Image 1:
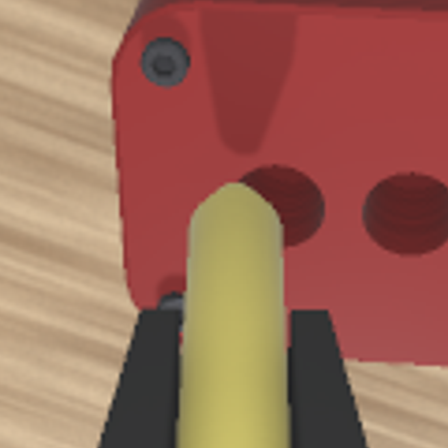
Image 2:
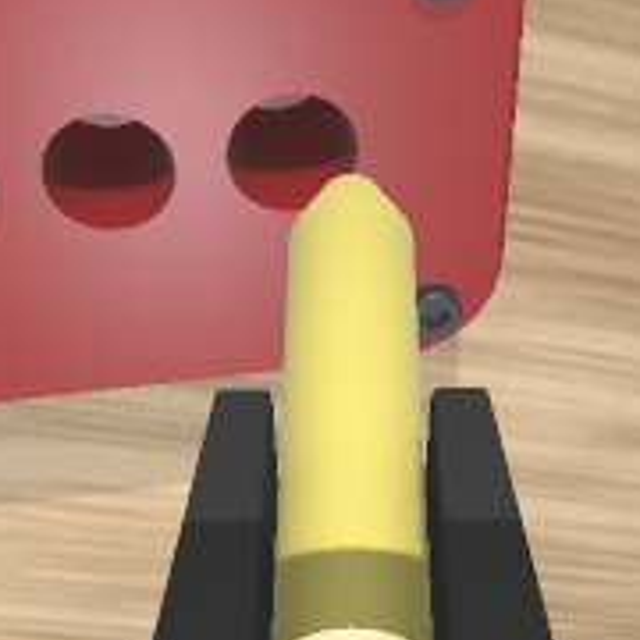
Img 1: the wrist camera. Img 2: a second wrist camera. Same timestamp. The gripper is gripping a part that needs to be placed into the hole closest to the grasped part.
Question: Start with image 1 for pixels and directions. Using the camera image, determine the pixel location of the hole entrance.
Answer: (277, 207)
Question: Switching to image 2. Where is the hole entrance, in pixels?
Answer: (292, 154)
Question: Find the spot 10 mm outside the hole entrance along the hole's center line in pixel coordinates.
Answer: (308, 246)
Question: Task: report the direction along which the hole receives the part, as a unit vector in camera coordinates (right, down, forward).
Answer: [-0.11, -0.81, 0.58]
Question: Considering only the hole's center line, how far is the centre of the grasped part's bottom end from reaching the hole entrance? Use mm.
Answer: 2.9 mm
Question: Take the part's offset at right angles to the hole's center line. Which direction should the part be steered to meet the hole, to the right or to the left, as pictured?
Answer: It should be steered to the left.
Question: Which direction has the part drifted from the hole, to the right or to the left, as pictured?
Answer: It has drifted to the right.
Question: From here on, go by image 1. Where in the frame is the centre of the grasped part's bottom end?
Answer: (235, 202)
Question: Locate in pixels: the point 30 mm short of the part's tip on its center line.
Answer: (233, 405)
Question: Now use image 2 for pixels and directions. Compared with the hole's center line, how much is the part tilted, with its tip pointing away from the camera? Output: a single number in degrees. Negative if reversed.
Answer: 1
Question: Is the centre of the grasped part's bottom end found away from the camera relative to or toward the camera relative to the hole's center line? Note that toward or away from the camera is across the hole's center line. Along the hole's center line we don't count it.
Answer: away
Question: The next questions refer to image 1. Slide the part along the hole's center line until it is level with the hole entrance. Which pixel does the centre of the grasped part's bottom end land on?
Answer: (239, 186)
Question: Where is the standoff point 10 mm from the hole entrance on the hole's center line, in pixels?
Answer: (265, 264)
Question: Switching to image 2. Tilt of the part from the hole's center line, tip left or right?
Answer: right
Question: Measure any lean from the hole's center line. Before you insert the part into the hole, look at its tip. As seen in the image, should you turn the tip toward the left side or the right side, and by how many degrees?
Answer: The left side, 7 degrees
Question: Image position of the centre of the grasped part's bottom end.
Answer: (350, 200)
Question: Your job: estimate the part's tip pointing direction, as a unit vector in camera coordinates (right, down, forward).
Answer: [0.01, -0.81, 0.59]
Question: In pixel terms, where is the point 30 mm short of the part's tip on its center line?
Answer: (351, 530)
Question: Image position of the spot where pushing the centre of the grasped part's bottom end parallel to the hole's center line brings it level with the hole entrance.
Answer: (345, 174)
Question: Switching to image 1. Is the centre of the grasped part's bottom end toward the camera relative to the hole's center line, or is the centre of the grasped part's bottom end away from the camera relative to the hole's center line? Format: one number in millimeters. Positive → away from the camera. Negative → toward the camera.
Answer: -1.3
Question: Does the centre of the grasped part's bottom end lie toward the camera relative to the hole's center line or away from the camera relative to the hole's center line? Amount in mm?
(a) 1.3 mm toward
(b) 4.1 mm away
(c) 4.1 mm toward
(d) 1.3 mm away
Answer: a
